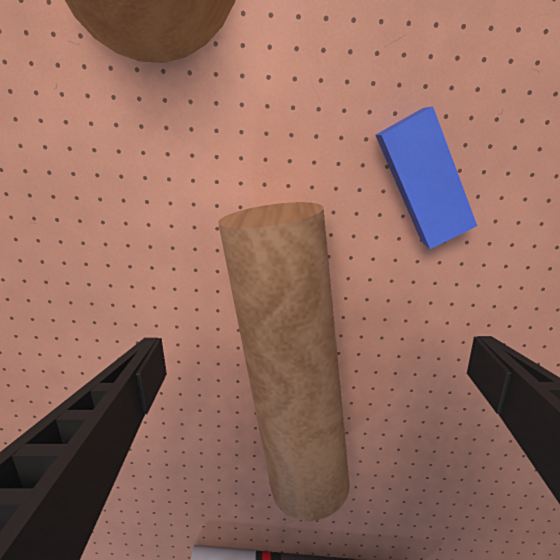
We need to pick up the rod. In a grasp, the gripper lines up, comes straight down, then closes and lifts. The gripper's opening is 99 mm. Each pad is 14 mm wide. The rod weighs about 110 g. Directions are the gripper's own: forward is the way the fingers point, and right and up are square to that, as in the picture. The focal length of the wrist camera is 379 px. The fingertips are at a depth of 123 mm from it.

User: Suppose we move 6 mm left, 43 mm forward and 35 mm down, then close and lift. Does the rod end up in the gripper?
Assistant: Yes.

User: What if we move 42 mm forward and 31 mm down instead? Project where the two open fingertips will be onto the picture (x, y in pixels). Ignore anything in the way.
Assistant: (200, 363) and (416, 363)

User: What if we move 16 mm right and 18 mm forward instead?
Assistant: (222, 328) and (491, 327)
